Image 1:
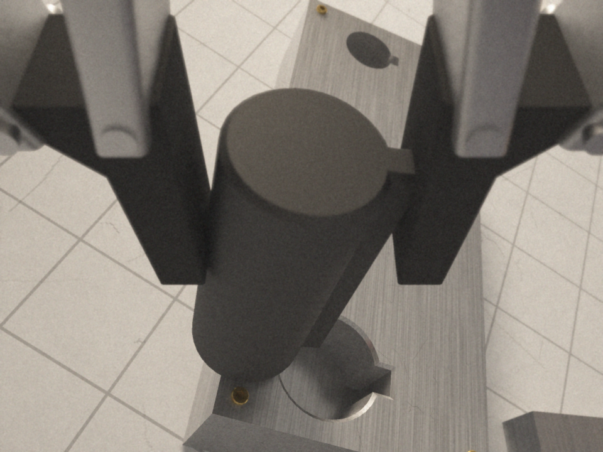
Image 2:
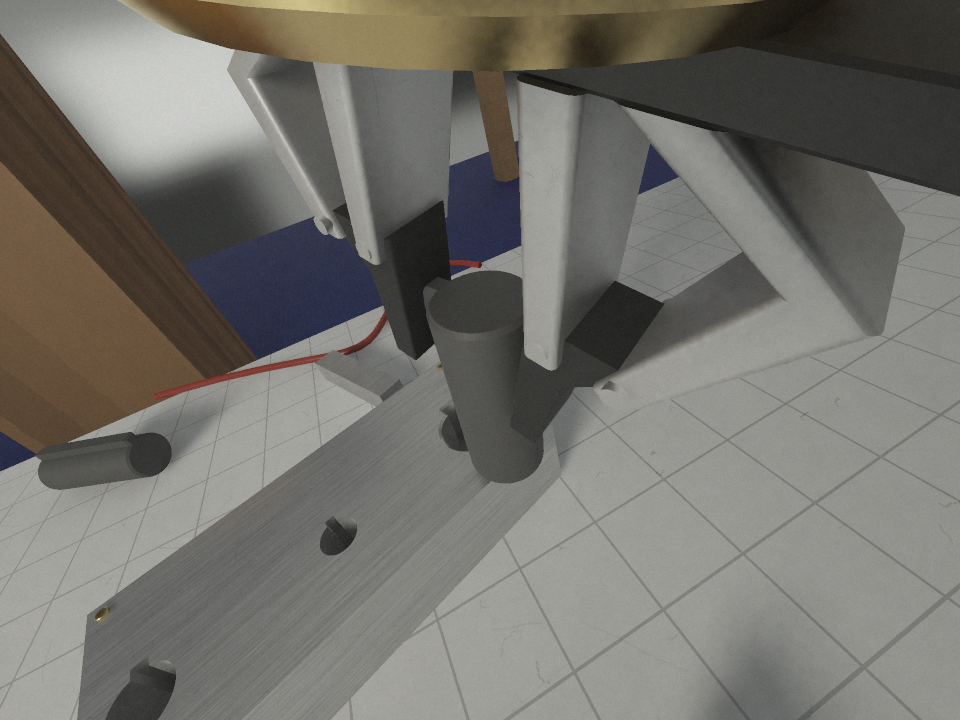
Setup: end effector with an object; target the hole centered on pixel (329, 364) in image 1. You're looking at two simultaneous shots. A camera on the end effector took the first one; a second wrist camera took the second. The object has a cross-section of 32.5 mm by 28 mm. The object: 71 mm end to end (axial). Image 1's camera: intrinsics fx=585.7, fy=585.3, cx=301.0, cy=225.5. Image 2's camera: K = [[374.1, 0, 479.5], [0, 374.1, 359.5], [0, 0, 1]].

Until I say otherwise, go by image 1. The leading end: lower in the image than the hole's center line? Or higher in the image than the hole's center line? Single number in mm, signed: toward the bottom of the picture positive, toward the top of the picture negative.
-5.4
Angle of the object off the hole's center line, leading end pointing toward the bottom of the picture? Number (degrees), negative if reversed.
1
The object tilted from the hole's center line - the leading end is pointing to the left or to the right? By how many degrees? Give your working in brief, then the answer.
Leading end at [247, 330]
50 mm back along its center line: [283, 222]
If it were straight, that would be at [322, 234]
The difference has a component of 38.1 px to the left
At about 5.14 px/mm, that's 38.1 / 5.14 = 7.4 mm
Its back end leans asin(7.4 / 50) = 9° that way, so its leading end points to the right
Final answer: 9° right
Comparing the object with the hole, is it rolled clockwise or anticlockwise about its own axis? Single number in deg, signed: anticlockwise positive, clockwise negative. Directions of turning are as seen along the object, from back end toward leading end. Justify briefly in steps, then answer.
Across its leading end, its midline runs from [187, 324] to [305, 335]
Matched to the hole, that would run from [189, 316] to [304, 343]
So it's rolled about 8° anticlockwise
Final answer: 8
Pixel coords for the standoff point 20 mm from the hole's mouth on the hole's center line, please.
[362, 337]
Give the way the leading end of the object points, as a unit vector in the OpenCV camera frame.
[-0.21, 0.54, 0.81]
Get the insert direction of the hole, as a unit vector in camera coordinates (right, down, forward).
[-0.35, 0.50, 0.79]
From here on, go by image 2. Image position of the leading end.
[506, 450]
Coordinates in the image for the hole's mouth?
[472, 422]
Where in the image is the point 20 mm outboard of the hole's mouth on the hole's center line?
[459, 389]
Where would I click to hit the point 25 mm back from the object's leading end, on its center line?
[499, 411]
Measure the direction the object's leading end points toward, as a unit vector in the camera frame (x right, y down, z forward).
[0.14, 0.70, 0.70]
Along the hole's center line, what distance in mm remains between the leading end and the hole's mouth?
2.1 mm
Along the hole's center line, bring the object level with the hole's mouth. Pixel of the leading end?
[507, 453]
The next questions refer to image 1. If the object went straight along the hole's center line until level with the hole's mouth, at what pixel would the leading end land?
[245, 333]
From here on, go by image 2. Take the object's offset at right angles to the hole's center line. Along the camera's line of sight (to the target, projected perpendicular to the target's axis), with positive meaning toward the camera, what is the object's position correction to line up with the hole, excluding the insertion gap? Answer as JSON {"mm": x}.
{"mm": -22.1}
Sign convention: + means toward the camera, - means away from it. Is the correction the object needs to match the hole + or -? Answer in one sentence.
The correction is -.
